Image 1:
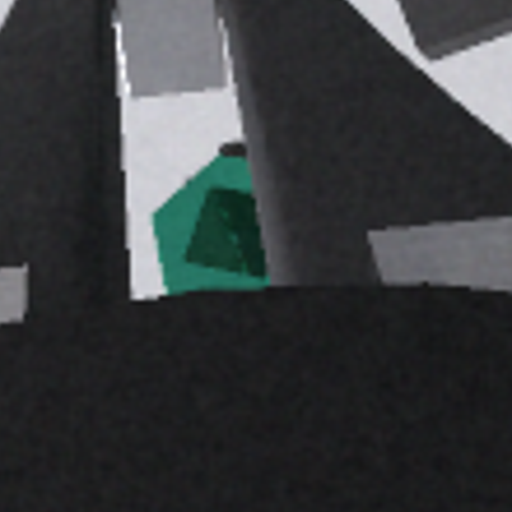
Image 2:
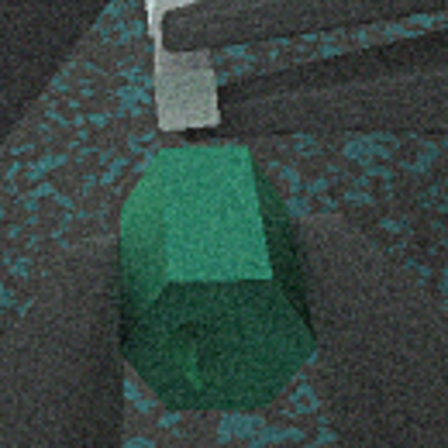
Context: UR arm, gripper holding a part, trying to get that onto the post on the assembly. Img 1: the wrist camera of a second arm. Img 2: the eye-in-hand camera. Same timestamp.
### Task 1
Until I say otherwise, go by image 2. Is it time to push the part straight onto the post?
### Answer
Not yet. Tilt the part's rear end 10.5° towards the camera, pivoting on its leading end. Roll it 24.7° clockwise, as seen from its rear end. Move the part 1.0 mm left and 4.8 mm towards the camera. Then push it straight on.
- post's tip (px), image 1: [172, 55]
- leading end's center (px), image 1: [237, 230]
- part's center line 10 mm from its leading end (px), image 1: [257, 277]
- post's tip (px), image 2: [186, 99]
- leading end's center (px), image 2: [203, 206]
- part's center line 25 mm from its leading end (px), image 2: [217, 341]
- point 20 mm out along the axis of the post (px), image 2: [190, 146]
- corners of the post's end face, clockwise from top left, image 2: [152, 74], [213, 67], [219, 124], [159, 131]
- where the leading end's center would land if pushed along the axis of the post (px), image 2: [195, 127]
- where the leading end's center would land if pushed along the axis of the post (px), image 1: [222, 57]
